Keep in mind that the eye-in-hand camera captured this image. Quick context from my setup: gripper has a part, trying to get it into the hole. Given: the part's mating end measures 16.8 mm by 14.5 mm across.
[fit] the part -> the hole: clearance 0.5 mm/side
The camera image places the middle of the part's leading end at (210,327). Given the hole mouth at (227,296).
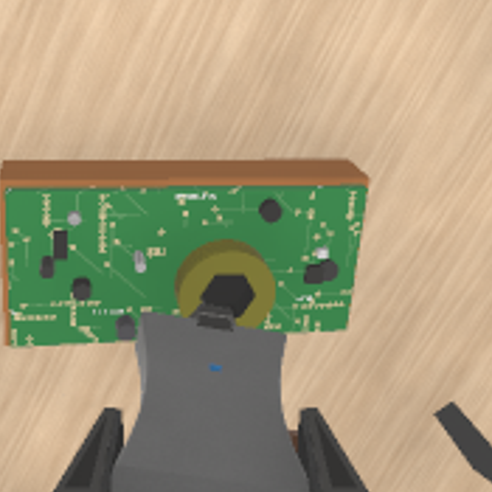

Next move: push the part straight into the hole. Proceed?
Not yet. Swing the part's tail end 10° right and 5° away from the camera, pivoting on its tip. Roll it 7° counterclockwise, as seen from its tail end. Move the part 8 mm right and 4 mm away from the camera. Then slide it straight in.
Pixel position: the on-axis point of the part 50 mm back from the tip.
(210,450)
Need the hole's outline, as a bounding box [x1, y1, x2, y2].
[200, 273, 254, 319]
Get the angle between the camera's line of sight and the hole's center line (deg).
32°
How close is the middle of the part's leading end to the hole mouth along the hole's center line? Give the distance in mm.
19 mm
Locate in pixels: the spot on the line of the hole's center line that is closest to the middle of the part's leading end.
(241,329)
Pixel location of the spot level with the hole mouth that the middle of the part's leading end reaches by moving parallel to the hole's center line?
(199,294)
